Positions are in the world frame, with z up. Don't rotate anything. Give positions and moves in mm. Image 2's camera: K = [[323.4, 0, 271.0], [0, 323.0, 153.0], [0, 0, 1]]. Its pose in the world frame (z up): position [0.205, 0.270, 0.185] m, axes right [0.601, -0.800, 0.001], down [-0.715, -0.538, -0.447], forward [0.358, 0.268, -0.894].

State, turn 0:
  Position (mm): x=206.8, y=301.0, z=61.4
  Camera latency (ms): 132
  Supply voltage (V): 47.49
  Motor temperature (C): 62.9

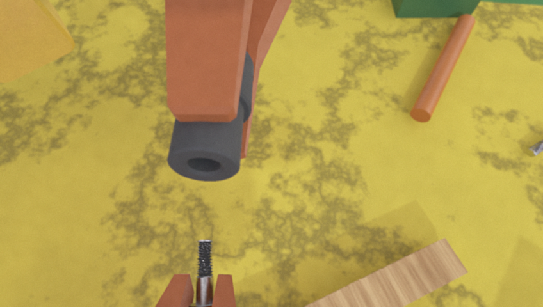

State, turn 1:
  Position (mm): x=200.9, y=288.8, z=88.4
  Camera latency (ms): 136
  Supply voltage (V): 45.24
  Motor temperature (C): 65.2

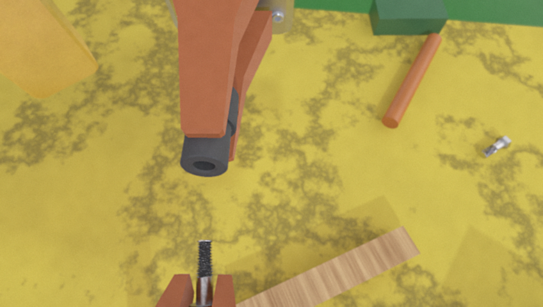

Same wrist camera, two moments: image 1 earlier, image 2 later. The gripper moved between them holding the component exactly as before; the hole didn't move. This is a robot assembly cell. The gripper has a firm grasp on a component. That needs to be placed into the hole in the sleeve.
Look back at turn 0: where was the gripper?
x=206.8, y=301.0, z=61.4
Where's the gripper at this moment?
x=200.9, y=288.8, z=88.4
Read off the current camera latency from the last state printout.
136 ms
